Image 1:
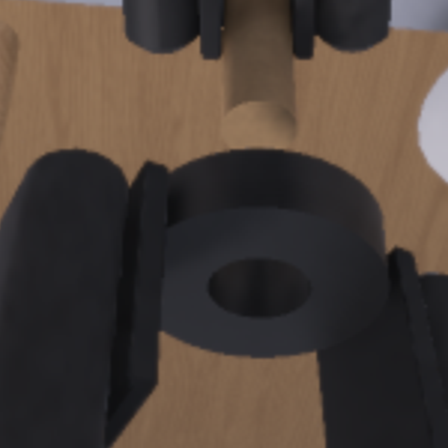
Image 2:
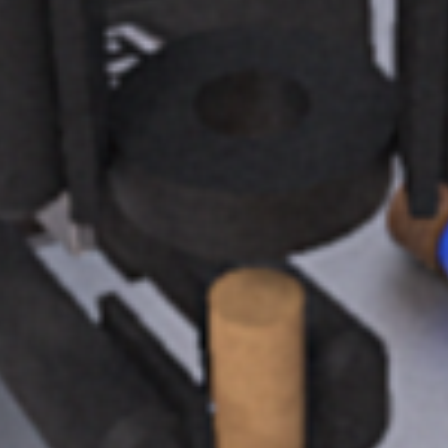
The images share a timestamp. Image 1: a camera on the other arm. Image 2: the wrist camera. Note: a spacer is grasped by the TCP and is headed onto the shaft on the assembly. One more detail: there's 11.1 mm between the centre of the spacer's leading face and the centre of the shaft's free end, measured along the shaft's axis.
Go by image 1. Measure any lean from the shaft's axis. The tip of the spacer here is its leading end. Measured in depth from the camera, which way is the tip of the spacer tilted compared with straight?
Toward the camera

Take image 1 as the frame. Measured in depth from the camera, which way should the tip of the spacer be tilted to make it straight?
Away from the camera
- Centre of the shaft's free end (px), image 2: (256, 297)
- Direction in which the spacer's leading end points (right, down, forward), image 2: [0.03, 0.81, 0.59]
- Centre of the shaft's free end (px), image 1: (259, 129)
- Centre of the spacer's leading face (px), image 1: (260, 227)
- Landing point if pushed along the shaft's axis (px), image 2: (256, 297)
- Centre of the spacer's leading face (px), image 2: (253, 170)
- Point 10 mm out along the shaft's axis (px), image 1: (260, 216)
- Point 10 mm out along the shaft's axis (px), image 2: (253, 183)
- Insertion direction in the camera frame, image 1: [-0.02, -0.60, 0.80]
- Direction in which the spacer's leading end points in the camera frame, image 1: [0.01, -0.65, 0.76]

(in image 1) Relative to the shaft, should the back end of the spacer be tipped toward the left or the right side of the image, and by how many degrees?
Toward the right side, 2 degrees

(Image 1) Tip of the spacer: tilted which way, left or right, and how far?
2° to the right
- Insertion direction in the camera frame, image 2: [0.03, 0.85, 0.53]
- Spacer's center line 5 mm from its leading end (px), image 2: (252, 111)
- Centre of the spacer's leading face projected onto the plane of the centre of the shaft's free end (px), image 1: (259, 129)
